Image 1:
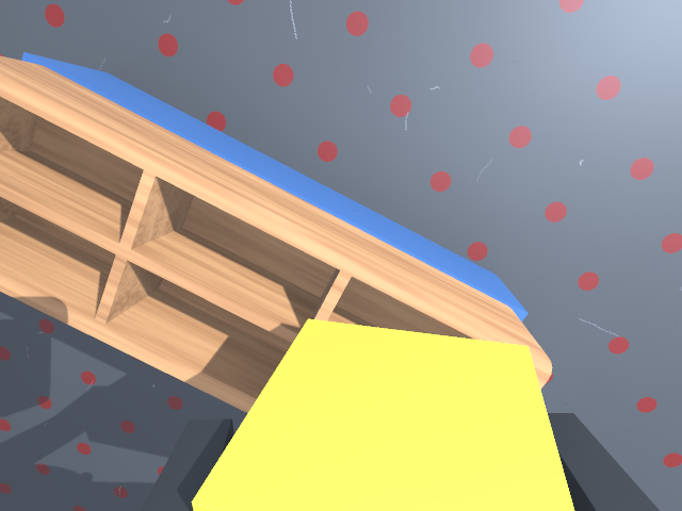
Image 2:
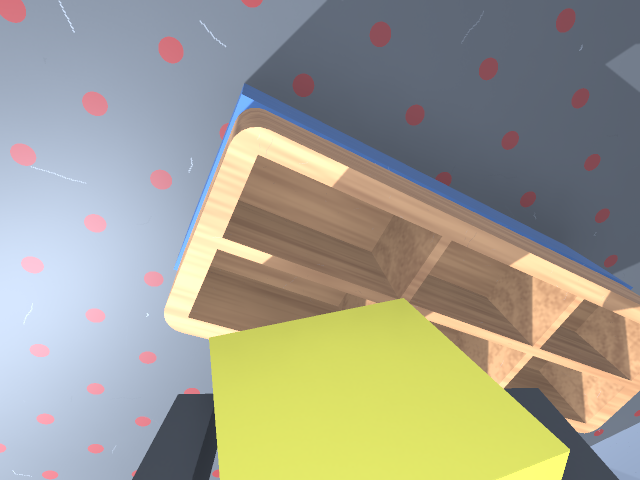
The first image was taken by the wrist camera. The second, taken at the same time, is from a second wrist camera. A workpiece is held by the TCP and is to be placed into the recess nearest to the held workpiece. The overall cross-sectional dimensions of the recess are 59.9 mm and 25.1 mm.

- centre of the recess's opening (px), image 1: (420, 354)
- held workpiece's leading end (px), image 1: (409, 365)
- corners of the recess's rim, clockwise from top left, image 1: (351, 276), (529, 367), (483, 427), (315, 342)
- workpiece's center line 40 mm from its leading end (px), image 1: (386, 502)
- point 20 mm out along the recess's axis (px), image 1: (426, 394)
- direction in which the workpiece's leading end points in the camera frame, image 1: [0.26, -0.38, 0.89]
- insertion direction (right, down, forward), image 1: [0.10, -0.28, 0.95]
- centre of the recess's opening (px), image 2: (295, 312)
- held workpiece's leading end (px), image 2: (314, 348)
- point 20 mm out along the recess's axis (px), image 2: (303, 359)
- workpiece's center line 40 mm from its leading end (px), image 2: (376, 469)
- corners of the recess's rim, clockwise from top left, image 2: (217, 249), (393, 308), (356, 362), (187, 317)
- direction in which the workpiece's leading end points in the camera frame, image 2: [-0.31, -0.33, 0.89]
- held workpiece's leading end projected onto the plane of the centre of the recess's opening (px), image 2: (309, 320)
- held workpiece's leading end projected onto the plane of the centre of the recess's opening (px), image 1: (406, 342)
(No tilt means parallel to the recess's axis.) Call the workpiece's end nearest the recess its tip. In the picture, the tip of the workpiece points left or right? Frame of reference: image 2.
left
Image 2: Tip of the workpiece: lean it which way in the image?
Right
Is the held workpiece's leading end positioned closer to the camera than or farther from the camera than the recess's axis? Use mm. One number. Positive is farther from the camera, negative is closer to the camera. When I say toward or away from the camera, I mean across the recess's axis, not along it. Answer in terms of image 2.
4.3
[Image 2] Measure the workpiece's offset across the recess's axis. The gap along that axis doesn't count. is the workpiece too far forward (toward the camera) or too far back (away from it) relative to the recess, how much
too far back, 4.3 mm
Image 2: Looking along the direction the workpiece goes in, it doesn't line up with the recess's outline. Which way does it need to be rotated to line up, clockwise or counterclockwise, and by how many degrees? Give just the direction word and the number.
clockwise 27
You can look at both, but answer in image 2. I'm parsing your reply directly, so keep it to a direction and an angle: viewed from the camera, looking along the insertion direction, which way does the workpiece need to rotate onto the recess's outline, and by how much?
clockwise 27°
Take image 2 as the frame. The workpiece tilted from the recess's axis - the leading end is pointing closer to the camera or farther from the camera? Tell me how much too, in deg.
farther, 6°
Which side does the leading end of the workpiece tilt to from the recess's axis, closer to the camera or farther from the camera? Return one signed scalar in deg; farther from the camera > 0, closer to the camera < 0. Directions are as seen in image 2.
6
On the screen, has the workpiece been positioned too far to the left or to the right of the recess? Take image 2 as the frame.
It has been positioned too far to the right.
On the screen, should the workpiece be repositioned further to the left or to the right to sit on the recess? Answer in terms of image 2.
It should be repositioned further to the left.
